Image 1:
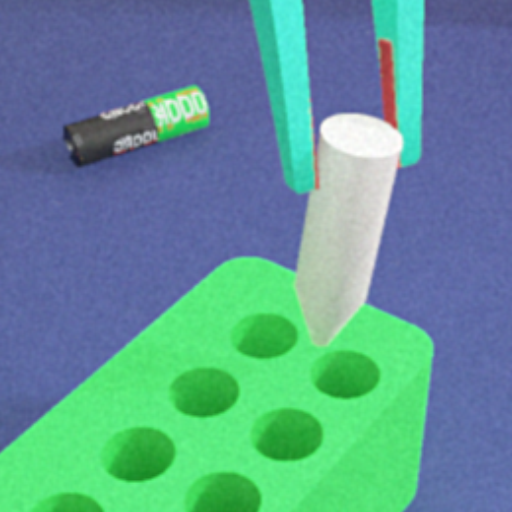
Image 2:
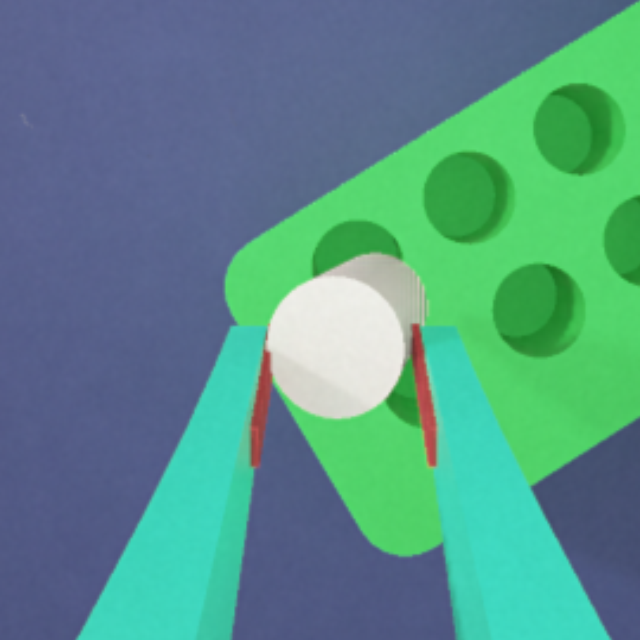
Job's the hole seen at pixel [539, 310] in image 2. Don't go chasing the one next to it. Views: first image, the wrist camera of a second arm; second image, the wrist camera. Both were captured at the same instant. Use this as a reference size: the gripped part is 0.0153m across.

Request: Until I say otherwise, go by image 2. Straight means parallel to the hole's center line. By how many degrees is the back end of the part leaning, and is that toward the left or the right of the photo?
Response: 9°, toward the left.
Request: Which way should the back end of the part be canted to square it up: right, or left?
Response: It should be canted right.
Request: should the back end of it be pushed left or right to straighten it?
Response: right
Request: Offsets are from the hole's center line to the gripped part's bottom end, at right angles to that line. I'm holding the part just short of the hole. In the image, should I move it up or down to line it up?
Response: down
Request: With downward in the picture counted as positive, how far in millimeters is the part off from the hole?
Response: -3.6 mm
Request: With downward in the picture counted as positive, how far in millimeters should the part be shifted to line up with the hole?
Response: +3.6 mm
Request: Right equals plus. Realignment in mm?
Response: 26.3 mm
